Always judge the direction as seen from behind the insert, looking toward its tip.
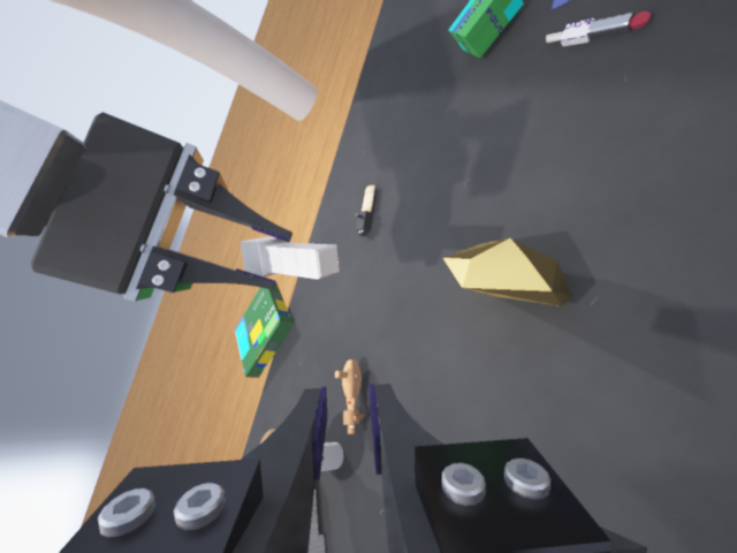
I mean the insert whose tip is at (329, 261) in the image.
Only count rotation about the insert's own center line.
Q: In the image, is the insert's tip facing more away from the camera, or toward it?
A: Toward

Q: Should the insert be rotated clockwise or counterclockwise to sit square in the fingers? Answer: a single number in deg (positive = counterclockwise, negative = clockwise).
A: 28.4

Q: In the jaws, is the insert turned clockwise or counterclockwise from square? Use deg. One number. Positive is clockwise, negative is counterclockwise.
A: 28.4
